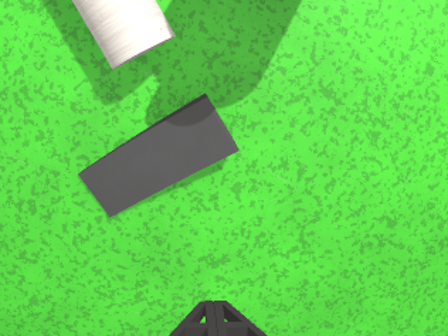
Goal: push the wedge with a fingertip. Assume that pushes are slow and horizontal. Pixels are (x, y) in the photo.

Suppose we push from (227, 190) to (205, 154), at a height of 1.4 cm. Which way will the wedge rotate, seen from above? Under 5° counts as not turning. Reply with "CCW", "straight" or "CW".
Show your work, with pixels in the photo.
In the photo, it goes mostly up.
The center of mass is at (171, 149).
The push's line passes right of the center of mass.
Pushing up, right of the center of mass, turns it counterclockwise.
Answer: CCW
